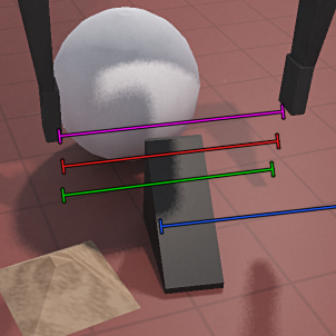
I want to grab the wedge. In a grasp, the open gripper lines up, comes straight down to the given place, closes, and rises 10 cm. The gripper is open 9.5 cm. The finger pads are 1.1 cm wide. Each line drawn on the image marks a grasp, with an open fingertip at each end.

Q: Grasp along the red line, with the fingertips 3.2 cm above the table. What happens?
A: It's held firmly, and lifts cleanly.
